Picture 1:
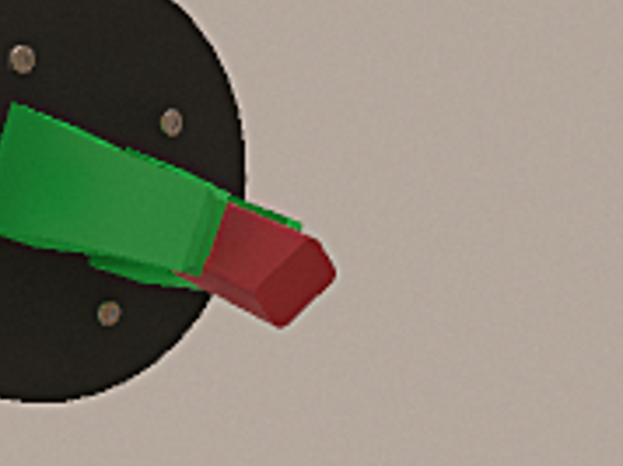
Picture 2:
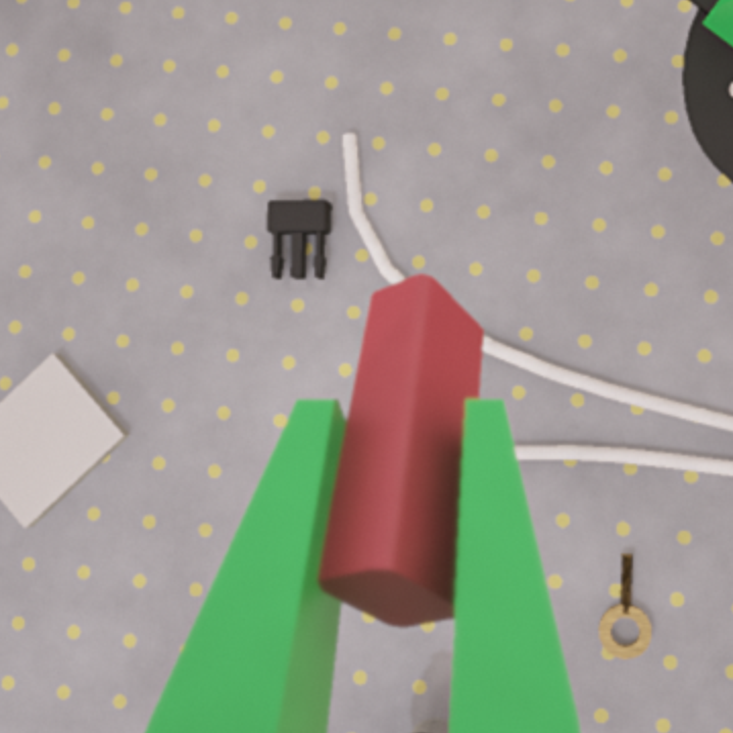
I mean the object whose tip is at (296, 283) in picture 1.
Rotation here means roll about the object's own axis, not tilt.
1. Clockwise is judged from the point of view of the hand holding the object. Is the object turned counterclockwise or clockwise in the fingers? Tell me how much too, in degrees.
Counterclockwise, 30.5 degrees
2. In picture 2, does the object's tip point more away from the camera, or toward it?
Away
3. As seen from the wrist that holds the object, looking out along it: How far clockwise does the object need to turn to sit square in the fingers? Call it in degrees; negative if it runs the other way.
30.5
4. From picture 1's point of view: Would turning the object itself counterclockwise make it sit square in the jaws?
Yes
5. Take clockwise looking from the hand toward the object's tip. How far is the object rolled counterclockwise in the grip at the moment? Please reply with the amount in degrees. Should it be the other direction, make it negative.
30.5
